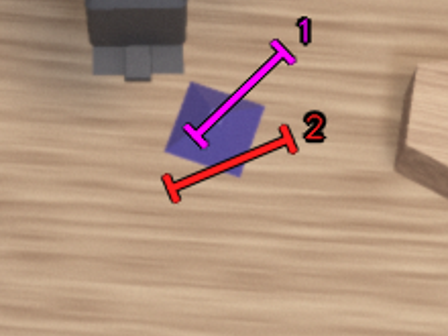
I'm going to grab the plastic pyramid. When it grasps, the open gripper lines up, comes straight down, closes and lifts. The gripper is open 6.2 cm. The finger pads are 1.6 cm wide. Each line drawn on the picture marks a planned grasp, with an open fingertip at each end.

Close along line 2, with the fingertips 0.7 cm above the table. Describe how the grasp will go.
It slips out as the fingers close.
